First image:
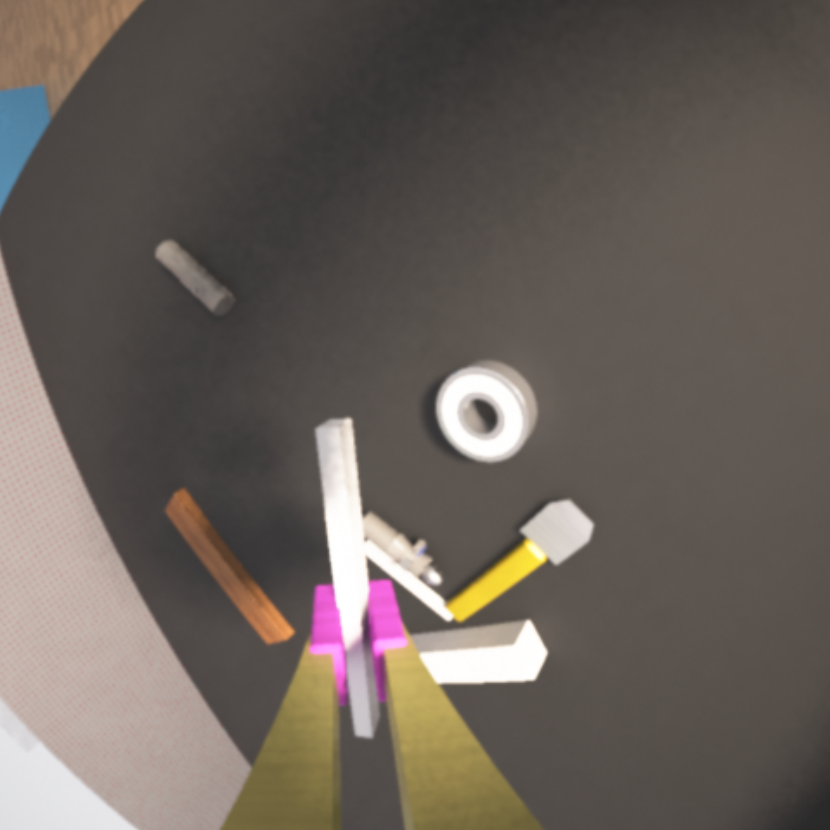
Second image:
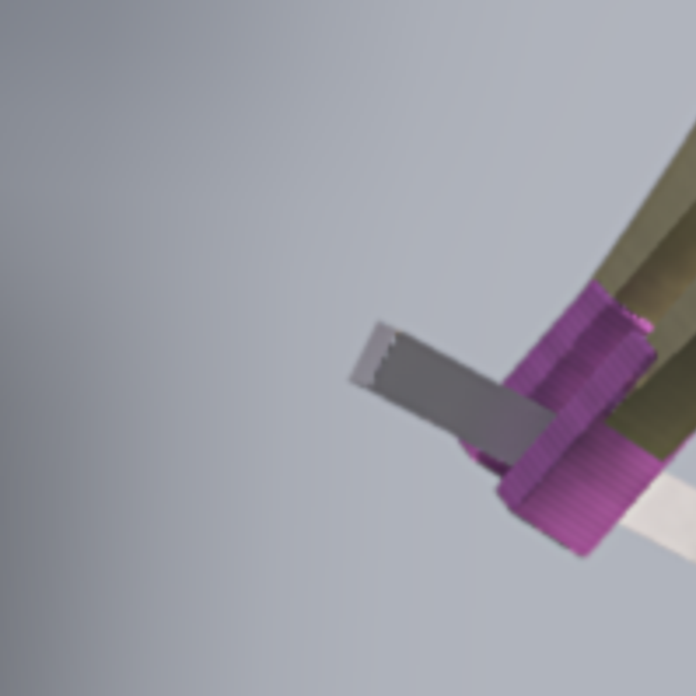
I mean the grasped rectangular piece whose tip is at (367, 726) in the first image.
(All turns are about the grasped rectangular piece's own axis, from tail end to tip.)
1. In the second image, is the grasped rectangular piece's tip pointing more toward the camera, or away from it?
toward
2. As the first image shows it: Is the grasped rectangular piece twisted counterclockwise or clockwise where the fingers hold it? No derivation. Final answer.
clockwise
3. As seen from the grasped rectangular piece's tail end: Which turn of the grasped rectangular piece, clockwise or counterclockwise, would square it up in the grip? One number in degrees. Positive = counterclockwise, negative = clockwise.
+18
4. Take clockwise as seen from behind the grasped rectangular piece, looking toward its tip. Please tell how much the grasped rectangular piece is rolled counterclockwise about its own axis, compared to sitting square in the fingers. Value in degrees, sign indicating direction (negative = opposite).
-18
